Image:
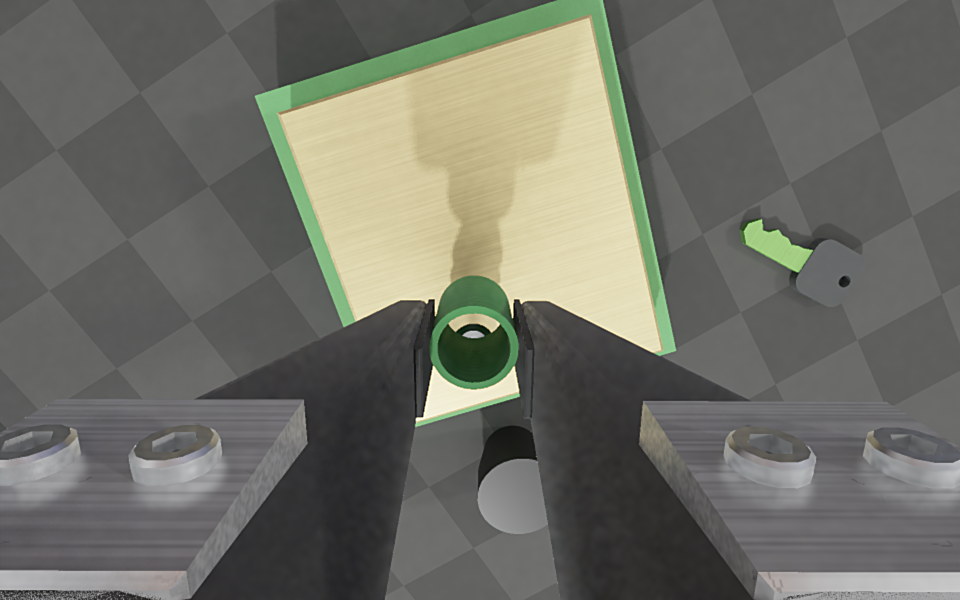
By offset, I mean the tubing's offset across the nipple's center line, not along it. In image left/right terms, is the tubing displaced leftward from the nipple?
No

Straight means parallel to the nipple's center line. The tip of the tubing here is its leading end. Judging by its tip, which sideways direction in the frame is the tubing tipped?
Right

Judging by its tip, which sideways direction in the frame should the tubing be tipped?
Left

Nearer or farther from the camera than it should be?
nearer

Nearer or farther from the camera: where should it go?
farther

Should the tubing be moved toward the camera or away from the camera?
away from the camera
